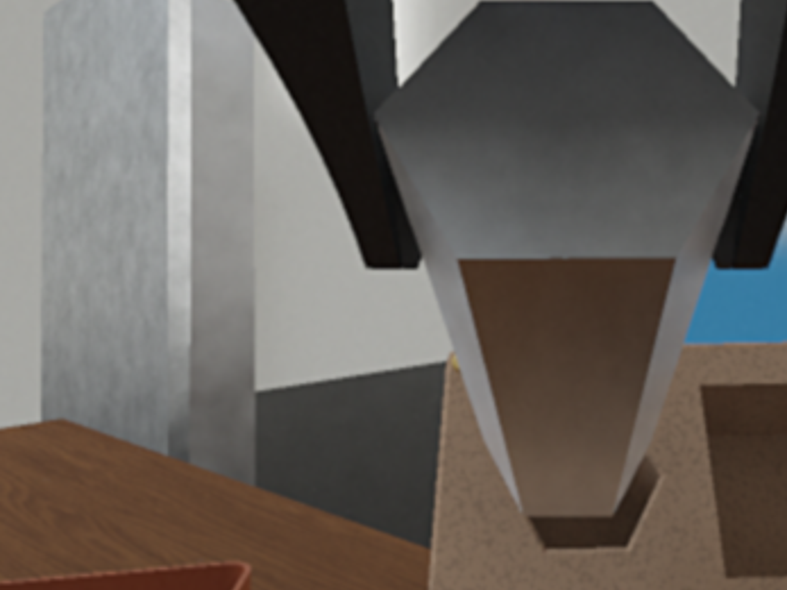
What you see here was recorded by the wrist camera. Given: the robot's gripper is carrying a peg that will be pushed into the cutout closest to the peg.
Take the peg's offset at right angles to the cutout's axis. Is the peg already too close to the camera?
No

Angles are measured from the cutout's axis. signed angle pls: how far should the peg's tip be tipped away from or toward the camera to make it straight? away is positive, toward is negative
-3°

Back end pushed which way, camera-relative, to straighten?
Away from the camera.

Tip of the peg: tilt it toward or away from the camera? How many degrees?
Toward, 3°

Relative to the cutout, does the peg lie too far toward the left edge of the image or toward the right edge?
It lies too far toward the left edge.

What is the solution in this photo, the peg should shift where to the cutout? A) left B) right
B

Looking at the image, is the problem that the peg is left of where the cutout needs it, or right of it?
It's left of it.
